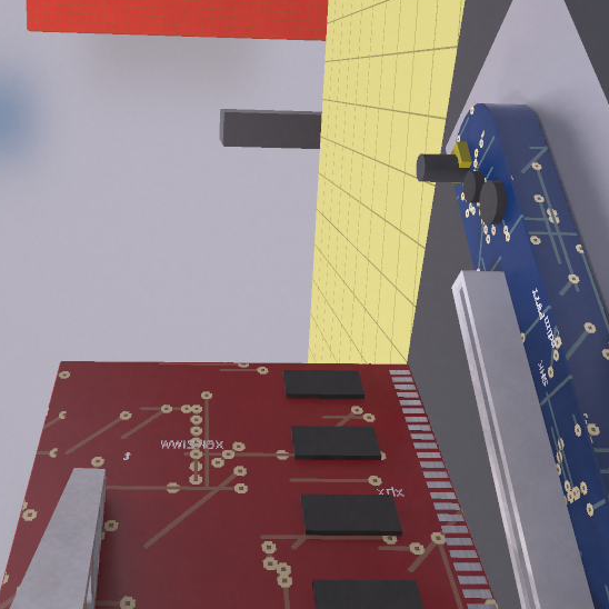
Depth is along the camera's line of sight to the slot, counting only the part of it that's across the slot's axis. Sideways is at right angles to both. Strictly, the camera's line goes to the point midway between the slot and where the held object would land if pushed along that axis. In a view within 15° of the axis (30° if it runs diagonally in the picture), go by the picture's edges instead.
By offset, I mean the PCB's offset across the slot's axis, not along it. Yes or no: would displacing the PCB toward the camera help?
Yes
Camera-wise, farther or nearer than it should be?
Farther
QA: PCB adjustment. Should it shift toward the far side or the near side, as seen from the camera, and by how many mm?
Near side, 3.4 mm
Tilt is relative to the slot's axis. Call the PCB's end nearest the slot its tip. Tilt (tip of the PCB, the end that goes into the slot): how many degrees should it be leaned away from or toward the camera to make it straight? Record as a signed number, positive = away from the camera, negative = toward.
2°
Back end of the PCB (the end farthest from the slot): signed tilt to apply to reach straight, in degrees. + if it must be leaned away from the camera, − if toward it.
-2°
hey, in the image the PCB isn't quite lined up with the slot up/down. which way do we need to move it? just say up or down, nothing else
up
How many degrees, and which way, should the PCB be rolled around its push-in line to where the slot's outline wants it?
26° clockwise.
